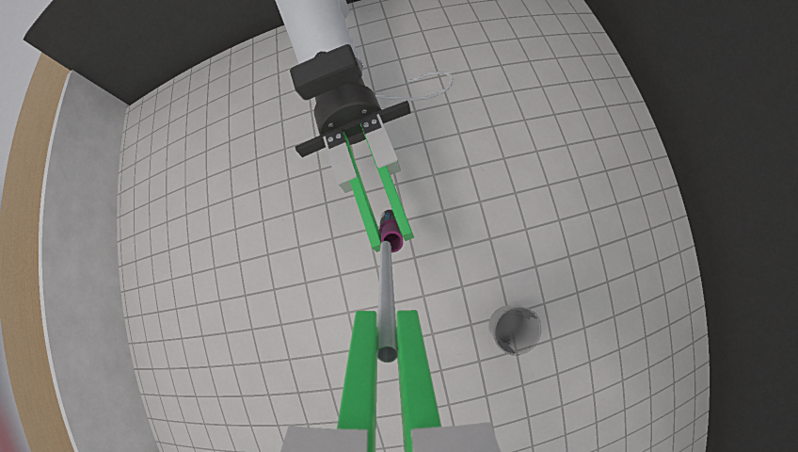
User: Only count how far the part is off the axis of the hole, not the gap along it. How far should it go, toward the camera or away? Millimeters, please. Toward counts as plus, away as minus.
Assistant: +3.0 mm
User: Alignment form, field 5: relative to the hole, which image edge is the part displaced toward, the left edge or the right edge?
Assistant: Left edge
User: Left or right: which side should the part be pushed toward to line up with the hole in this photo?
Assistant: right
